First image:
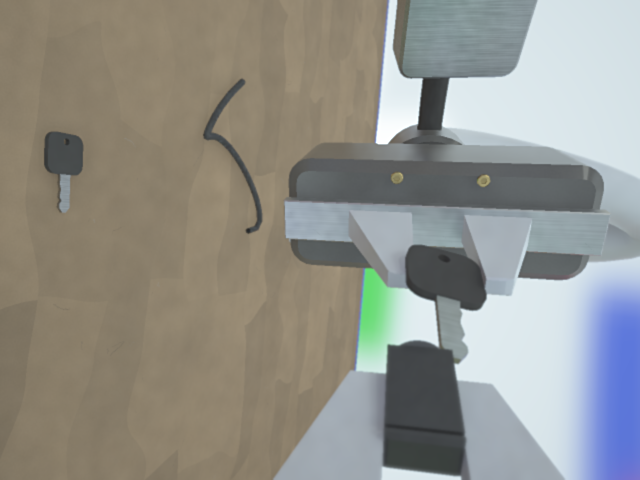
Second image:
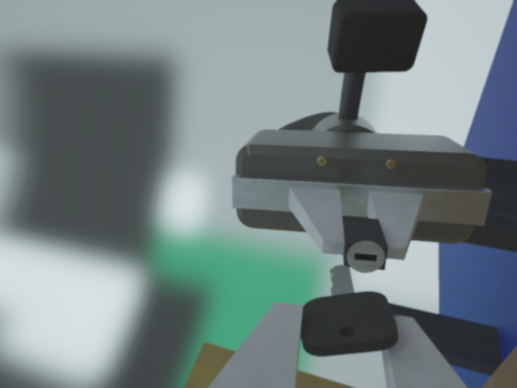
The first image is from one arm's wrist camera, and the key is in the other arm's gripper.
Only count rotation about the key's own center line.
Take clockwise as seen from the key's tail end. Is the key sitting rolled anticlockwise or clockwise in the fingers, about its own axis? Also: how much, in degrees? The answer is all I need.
Anticlockwise, 15°
